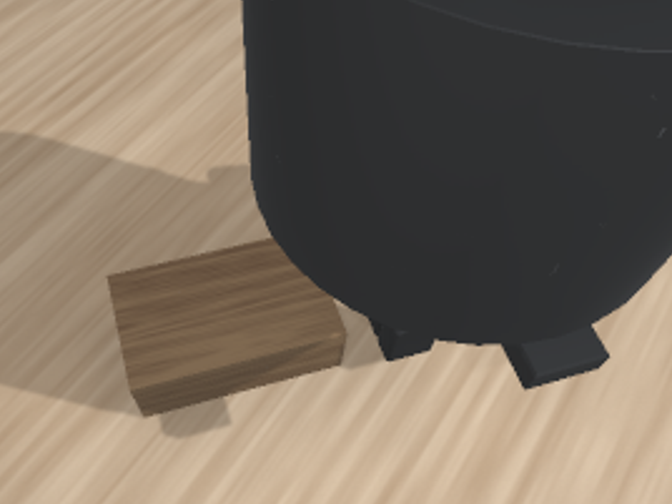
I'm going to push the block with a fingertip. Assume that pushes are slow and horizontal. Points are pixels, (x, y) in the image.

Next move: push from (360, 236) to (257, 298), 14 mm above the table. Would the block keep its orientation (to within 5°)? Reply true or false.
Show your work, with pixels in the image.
In the image, it goes mostly left.
The center of mass is at (226, 321). Projected to the push's height, it's at (226, 315).
The push's line passes through the center of mass.
Pushing left, through the center of mass, slides it with almost no turn.
Answer: true
